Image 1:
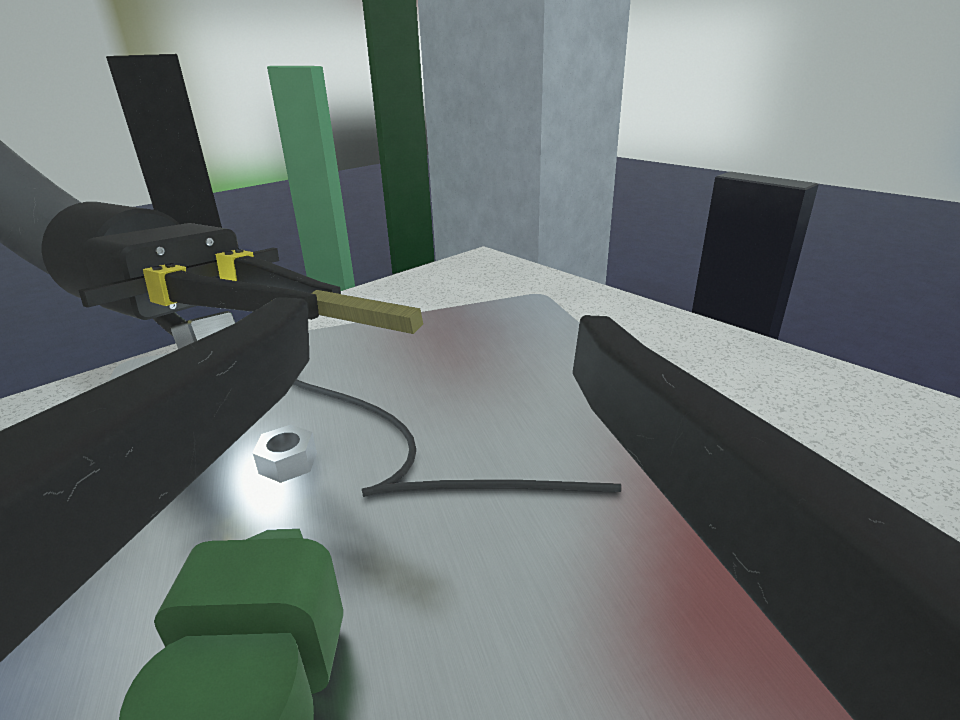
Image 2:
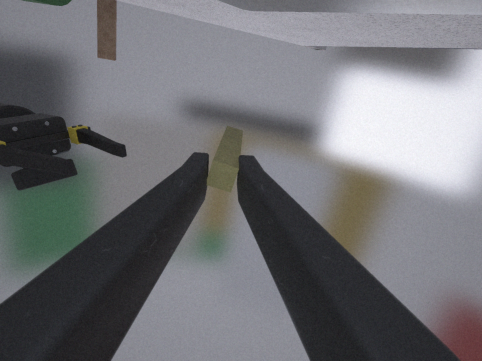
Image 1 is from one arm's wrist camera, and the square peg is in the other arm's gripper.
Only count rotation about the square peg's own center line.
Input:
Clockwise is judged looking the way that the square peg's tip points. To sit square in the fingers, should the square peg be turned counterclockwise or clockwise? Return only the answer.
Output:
Counterclockwise

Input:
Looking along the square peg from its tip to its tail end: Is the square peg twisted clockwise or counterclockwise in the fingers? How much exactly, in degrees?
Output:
14 degrees counterclockwise
